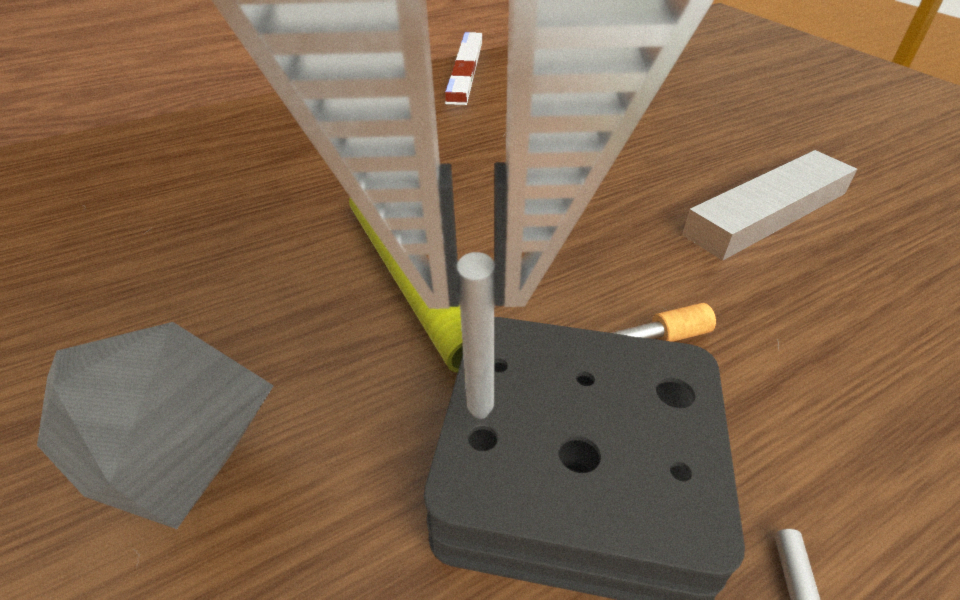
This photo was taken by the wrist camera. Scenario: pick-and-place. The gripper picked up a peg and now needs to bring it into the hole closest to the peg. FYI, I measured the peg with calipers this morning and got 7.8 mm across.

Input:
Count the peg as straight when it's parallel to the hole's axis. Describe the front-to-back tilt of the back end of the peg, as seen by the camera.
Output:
Leaning toward the camera
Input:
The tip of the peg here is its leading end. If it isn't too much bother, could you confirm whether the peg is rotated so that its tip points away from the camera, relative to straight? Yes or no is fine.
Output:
Yes
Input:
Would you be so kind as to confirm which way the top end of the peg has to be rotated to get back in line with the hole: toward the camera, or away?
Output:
Away
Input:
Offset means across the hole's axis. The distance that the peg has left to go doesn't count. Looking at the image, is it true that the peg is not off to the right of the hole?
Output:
Yes
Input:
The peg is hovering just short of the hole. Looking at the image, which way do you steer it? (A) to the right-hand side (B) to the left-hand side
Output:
A
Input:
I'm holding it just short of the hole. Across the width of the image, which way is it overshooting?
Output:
To the left.
